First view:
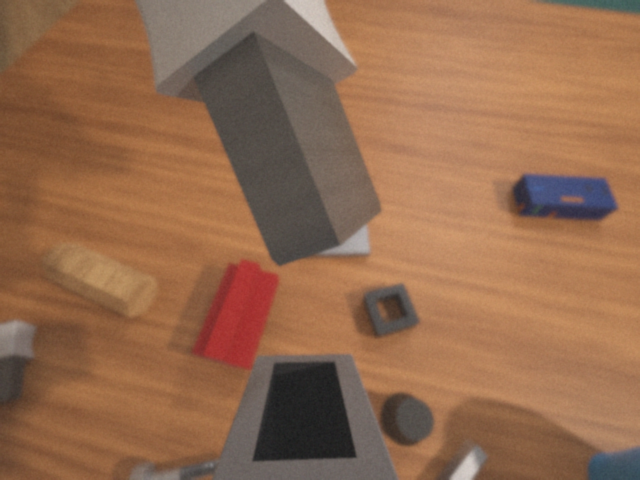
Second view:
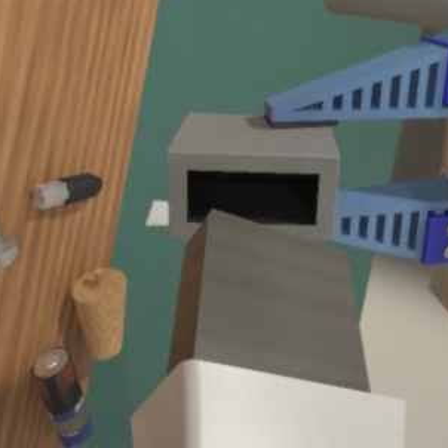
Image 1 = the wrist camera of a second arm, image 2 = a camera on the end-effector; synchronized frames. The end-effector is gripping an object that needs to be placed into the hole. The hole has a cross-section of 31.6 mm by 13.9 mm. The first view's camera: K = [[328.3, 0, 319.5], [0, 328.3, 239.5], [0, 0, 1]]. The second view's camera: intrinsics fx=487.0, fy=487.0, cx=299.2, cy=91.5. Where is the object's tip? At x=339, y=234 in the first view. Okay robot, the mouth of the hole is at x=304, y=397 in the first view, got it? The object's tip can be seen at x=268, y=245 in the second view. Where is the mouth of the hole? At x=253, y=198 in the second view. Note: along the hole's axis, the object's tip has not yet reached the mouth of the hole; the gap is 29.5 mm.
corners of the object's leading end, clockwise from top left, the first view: x=279, y=266, x=339, y=227, x=381, y=211, x=340, y=245
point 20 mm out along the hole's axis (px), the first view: x=304, y=287
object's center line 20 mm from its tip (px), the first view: x=293, y=118
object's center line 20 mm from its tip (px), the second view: x=270, y=360
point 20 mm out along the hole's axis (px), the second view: x=249, y=244
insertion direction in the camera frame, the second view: [-0.05, -0.25, 0.97]
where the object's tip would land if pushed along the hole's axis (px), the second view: x=269, y=176
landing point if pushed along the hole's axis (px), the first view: x=339, y=408
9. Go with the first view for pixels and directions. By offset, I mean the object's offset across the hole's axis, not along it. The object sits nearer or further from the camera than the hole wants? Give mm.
Nearer, 4 mm.
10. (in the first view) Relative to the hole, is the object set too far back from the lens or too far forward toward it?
Too far forward toward the lens, 4 mm.
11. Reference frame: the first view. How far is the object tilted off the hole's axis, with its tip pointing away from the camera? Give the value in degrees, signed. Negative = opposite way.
4
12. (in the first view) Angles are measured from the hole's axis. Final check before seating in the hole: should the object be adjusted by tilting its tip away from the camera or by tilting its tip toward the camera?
It should be adjusted by tilting its tip 4° toward the camera.
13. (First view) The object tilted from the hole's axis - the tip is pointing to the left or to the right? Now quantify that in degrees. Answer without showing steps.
right, 22°
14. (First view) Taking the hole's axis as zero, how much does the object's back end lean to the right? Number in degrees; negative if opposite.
-22
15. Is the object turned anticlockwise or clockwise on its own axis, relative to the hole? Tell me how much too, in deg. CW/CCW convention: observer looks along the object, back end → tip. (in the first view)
clockwise, 26°
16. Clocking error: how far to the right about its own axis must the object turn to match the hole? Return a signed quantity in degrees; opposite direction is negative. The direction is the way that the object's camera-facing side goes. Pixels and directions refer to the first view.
26
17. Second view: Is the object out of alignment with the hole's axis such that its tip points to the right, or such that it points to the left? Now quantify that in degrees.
left, 3°
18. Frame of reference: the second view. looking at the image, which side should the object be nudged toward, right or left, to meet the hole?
left
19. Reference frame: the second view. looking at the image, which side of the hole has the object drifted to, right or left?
right
